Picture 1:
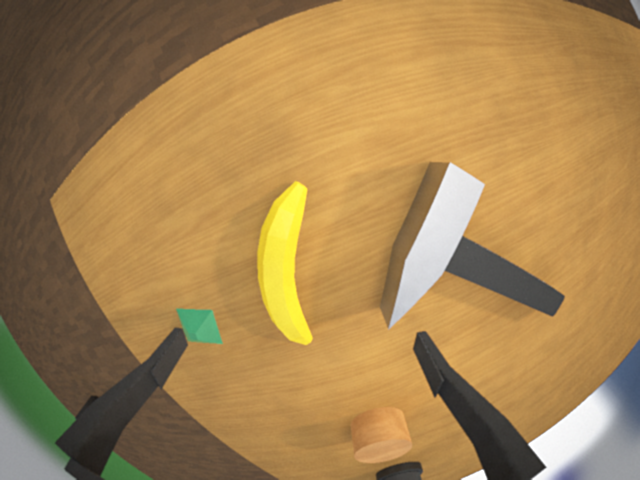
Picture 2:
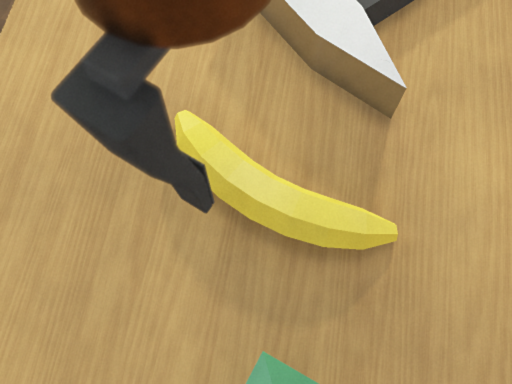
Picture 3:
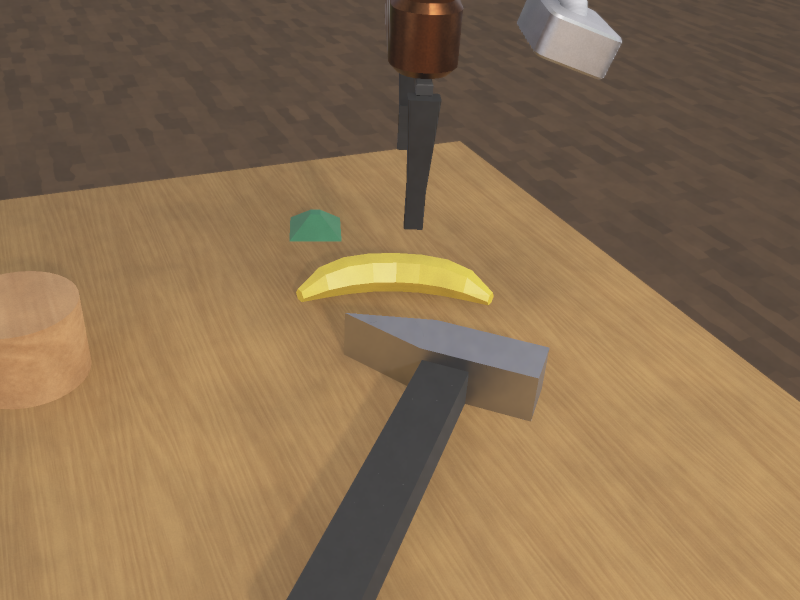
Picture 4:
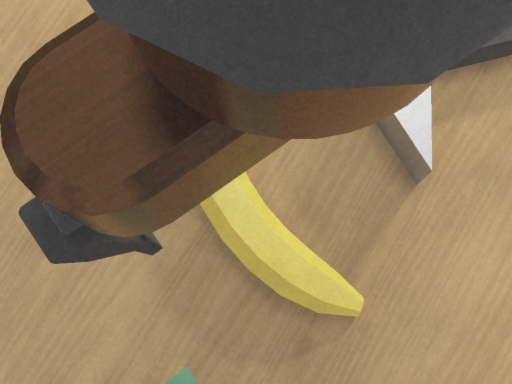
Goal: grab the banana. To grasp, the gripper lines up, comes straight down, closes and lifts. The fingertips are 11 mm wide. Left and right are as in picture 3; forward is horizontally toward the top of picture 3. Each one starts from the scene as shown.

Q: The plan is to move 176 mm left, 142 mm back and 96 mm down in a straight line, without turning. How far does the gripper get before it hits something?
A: About 225 mm

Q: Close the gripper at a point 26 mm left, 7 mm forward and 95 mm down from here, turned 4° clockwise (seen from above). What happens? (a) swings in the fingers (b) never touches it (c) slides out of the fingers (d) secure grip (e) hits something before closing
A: e

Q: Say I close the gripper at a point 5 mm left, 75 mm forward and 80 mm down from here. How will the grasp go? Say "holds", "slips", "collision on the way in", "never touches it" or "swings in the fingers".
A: collision on the way in

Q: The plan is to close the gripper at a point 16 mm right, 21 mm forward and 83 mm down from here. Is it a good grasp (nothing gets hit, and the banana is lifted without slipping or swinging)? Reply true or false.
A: true
